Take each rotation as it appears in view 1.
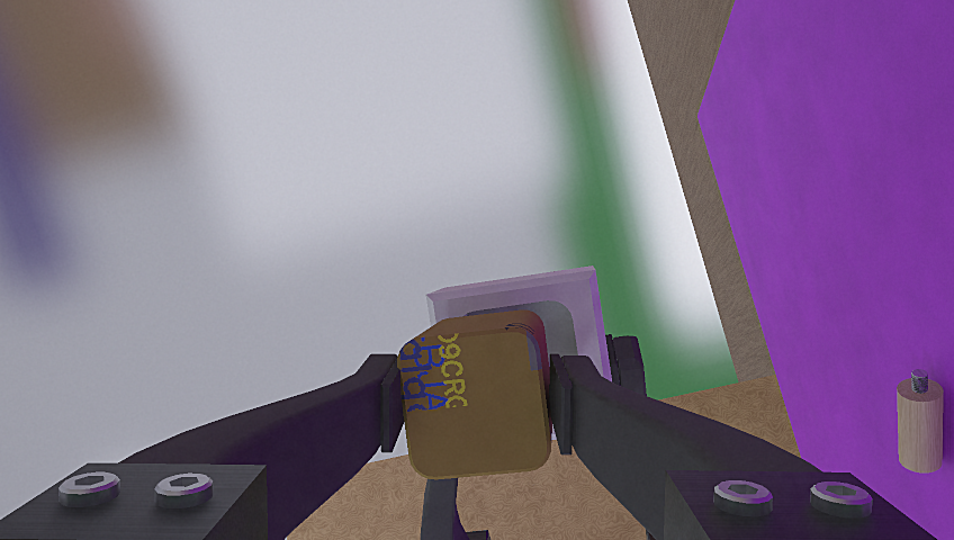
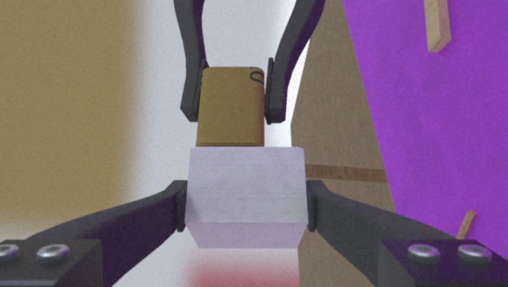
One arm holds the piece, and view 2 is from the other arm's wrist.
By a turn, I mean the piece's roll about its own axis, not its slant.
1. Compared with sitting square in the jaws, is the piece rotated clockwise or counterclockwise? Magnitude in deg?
counterclockwise, 7.4°
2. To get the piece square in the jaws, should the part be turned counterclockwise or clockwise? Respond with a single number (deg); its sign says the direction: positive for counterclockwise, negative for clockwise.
-7.4
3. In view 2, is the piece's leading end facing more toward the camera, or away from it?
toward
